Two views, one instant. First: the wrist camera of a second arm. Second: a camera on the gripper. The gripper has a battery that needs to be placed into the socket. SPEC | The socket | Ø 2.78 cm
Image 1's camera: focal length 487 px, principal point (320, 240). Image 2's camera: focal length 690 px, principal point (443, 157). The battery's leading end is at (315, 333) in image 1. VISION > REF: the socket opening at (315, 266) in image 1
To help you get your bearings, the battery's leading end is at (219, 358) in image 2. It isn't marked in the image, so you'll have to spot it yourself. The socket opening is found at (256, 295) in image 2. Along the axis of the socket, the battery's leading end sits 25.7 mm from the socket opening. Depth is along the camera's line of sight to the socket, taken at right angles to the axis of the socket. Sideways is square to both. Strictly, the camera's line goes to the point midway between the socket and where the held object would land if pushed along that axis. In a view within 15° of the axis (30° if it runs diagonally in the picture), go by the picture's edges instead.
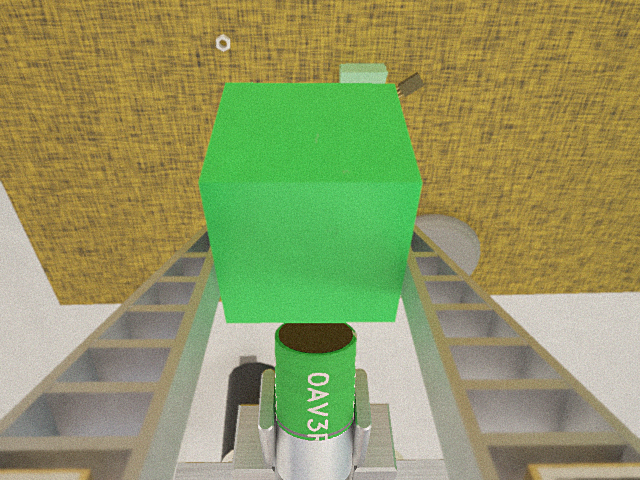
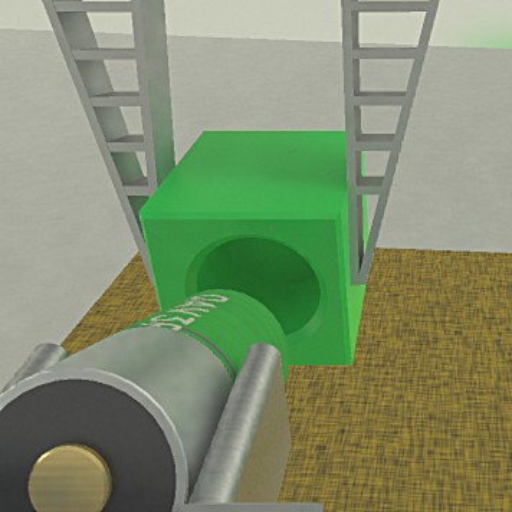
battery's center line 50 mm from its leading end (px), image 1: (314, 462)
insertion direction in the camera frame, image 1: [0.01, -0.73, -0.69]
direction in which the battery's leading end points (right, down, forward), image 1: [0.01, -0.95, -0.30]
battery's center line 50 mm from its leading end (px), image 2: (73, 482)
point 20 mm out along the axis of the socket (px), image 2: (231, 357)
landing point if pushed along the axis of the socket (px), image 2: (254, 277)
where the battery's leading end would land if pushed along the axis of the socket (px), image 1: (316, 278)
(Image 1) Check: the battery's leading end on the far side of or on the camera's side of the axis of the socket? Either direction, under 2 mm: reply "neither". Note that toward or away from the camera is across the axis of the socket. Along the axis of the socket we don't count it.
camera's side
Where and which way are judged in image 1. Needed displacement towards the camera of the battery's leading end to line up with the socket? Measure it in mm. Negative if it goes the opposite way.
-4.6
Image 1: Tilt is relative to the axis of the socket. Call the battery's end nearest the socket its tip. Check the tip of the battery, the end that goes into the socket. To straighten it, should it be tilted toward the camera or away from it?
Toward the camera
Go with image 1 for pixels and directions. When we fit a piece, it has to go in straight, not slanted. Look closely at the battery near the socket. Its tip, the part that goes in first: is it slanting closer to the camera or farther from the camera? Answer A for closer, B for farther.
B
